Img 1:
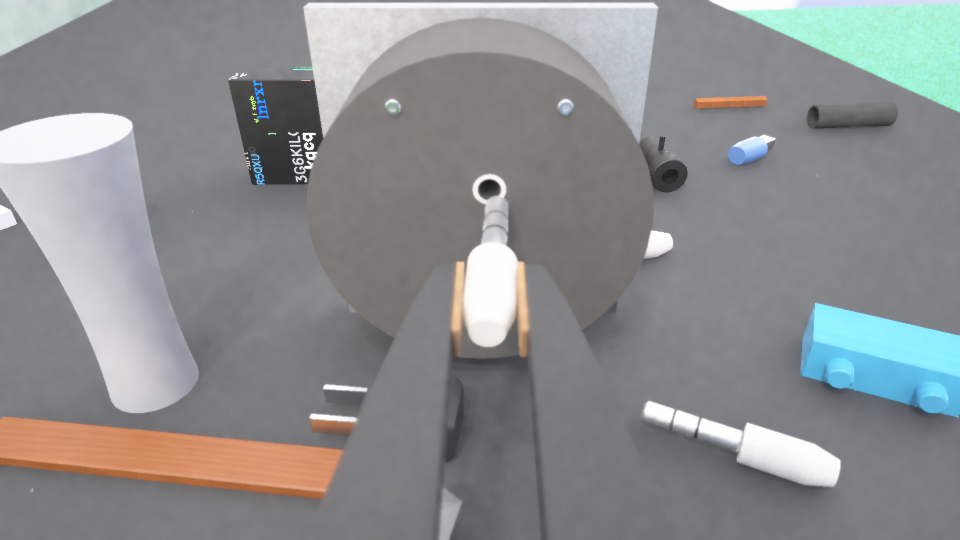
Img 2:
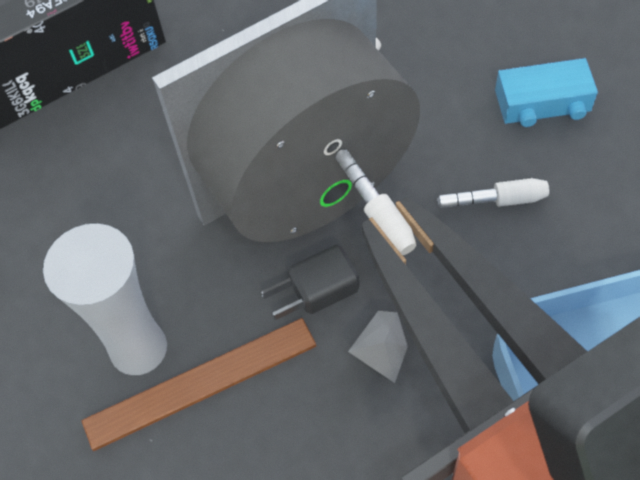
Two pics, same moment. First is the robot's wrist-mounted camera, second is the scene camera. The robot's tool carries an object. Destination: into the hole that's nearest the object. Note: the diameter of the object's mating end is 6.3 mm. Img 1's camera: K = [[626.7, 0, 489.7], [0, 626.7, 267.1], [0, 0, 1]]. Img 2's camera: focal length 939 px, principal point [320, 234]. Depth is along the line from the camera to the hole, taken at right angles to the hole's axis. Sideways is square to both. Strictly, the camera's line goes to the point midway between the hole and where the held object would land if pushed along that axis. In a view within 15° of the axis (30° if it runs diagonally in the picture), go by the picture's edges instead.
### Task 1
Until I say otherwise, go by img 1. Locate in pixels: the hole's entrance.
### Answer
[489, 189]
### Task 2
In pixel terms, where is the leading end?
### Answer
[497, 204]
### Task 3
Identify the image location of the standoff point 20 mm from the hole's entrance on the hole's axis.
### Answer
[489, 224]
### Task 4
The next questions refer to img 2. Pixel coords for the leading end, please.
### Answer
[340, 153]
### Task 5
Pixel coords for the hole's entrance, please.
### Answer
[332, 147]
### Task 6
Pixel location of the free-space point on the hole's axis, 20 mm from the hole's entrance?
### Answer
[358, 178]
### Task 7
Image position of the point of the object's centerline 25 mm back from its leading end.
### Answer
[370, 195]
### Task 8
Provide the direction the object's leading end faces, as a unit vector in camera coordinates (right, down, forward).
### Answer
[-0.50, -0.76, 0.41]
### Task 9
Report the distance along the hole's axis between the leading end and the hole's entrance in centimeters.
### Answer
0.27 cm
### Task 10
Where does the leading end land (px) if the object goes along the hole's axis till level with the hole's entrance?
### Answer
[337, 149]
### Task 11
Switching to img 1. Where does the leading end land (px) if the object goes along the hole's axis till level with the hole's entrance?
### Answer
[497, 200]
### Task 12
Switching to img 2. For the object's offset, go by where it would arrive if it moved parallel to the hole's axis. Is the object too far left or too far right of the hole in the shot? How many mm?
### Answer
Right, 1.1 mm
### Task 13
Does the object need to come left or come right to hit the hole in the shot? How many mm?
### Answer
Left, 1.1 mm
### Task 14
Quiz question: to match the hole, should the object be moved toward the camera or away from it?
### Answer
Toward it
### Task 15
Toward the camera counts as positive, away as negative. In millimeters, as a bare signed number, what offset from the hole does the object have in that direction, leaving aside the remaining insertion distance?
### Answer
-3.8
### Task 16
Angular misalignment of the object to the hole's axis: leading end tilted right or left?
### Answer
Right
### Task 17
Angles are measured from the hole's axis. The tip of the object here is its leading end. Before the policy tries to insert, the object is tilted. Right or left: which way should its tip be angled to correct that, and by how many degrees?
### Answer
Left, 3.1 degrees
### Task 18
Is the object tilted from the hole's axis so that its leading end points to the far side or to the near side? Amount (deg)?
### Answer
0.5 degrees to the near side
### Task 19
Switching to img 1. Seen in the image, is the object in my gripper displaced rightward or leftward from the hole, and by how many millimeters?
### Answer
Rightward, 2.2 mm
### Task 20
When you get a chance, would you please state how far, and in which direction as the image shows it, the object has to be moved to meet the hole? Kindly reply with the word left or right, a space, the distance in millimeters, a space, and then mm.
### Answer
left 2.2 mm
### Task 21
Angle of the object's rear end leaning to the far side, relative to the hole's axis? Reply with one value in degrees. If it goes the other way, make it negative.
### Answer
1.5
